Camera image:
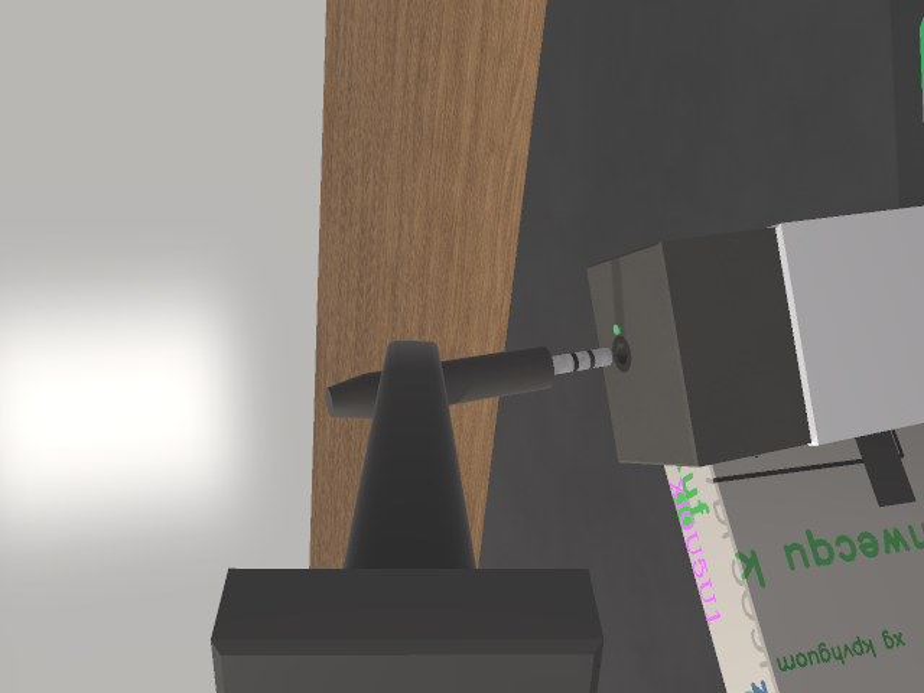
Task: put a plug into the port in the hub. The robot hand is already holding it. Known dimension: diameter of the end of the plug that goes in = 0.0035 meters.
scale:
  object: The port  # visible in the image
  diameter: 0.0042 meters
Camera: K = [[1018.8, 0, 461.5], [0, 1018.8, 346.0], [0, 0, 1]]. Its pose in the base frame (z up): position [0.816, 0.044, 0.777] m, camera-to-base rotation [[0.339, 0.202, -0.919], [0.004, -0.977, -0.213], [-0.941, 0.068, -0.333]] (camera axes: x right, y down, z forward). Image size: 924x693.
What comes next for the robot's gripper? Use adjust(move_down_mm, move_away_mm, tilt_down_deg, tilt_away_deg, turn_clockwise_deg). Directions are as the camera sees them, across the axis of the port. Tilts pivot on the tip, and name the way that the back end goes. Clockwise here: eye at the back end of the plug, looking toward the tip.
adjust(0.0, 0.1, 0, 0, 0)
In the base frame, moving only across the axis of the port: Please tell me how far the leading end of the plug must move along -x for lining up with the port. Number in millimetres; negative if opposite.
0.1
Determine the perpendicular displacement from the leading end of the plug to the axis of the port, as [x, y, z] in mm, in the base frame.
[-0.1, 0.0, 0.0]
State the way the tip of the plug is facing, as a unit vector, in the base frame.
[-0.02, 0.07, -1.00]
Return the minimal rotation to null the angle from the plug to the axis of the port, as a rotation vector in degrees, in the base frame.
[0, 0, 0]
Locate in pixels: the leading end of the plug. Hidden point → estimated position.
(610, 356)
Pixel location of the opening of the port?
(621, 354)
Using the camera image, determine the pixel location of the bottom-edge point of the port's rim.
(623, 364)
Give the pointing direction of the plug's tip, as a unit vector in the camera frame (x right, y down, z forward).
[0.93, -0.14, 0.33]
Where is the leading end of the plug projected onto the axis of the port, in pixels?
(609, 355)
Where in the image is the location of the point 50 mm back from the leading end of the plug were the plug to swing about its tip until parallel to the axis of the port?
(361, 396)
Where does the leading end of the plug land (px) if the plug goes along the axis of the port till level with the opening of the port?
(622, 354)
